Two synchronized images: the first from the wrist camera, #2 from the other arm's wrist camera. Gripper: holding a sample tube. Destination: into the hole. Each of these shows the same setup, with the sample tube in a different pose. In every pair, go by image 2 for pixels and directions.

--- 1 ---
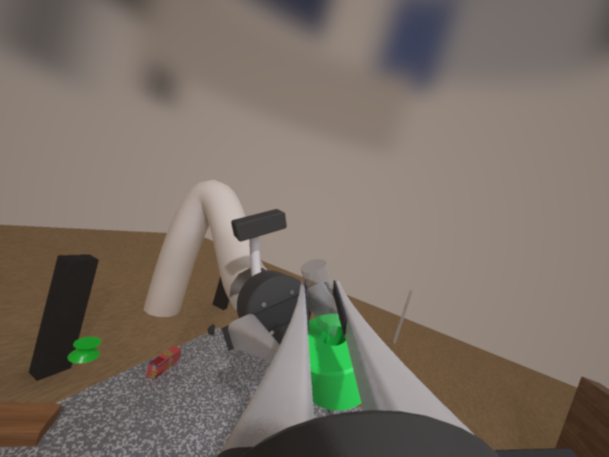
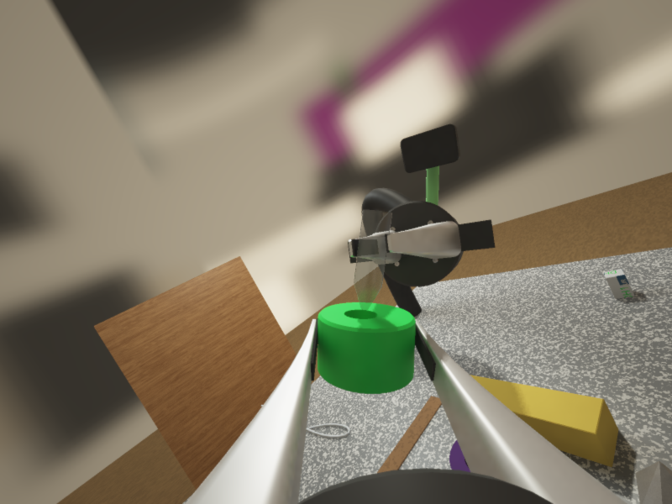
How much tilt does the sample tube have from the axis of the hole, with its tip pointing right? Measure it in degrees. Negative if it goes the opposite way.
-6
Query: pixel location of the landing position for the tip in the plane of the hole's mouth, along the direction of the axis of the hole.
(364, 313)

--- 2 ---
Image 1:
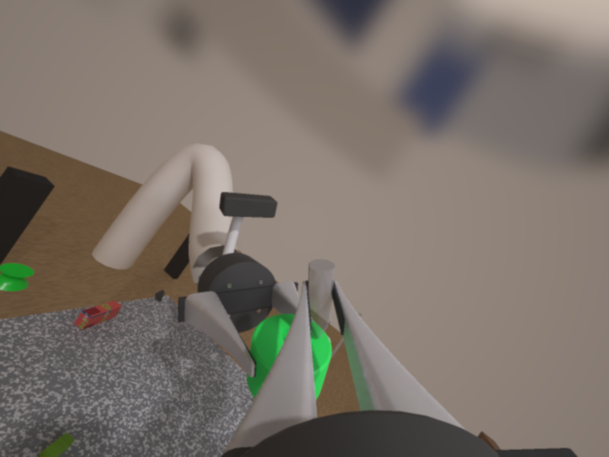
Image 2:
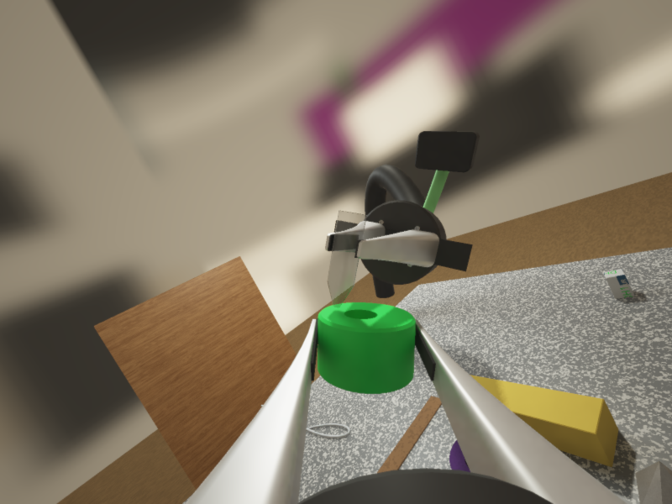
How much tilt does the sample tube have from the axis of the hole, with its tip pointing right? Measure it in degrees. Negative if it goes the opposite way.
-9
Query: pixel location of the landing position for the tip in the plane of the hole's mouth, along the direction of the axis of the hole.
(336, 310)

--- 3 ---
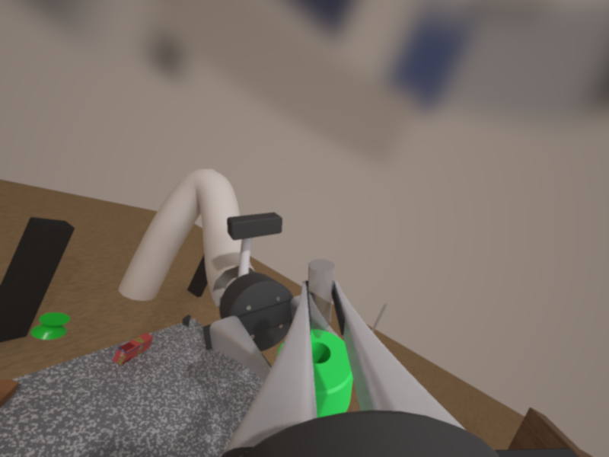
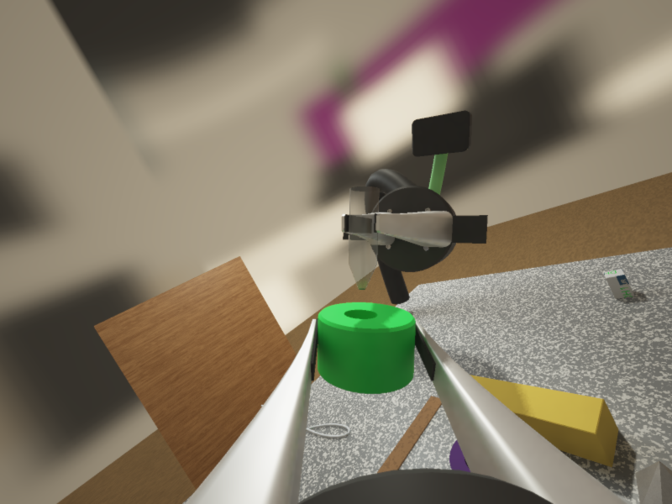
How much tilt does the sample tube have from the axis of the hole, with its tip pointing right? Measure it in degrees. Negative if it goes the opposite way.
0
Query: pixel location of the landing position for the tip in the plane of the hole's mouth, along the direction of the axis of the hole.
(361, 314)

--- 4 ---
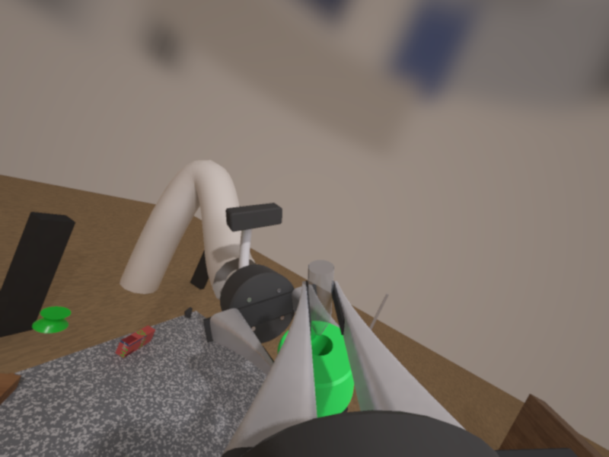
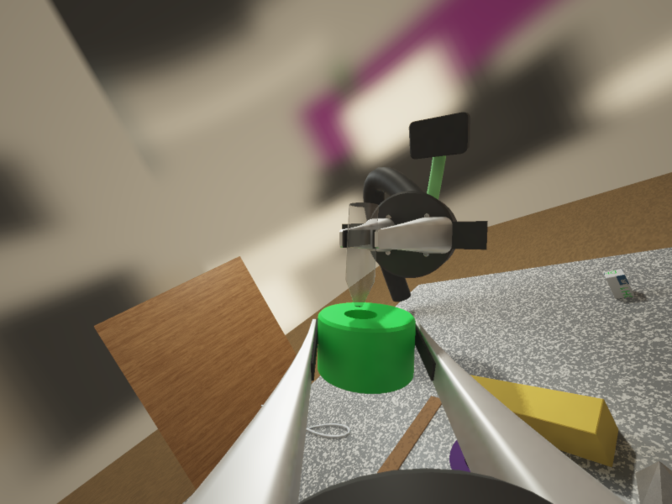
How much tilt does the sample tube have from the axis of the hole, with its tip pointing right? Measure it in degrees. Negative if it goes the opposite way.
-2
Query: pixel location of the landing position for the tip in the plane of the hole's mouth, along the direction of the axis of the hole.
(358, 316)

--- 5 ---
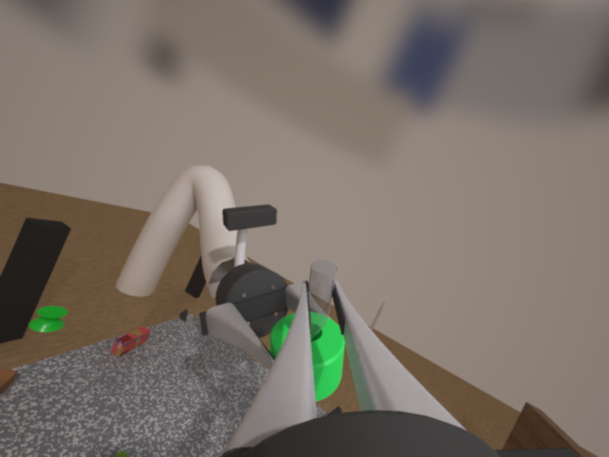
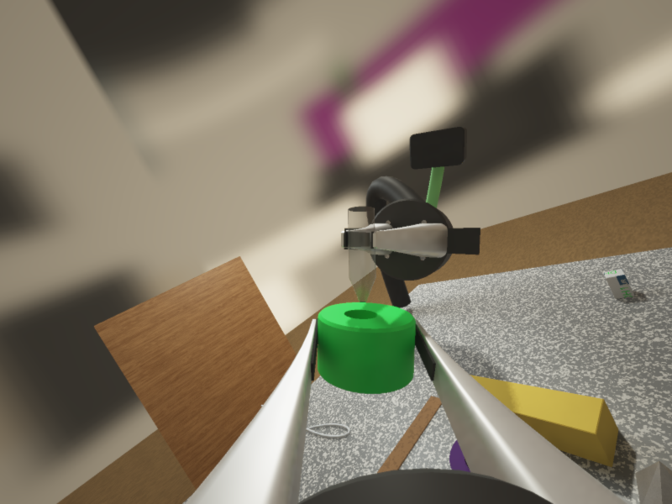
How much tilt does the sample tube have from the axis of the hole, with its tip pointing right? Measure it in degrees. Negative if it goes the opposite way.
+2
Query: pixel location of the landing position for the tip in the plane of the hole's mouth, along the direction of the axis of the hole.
(362, 310)
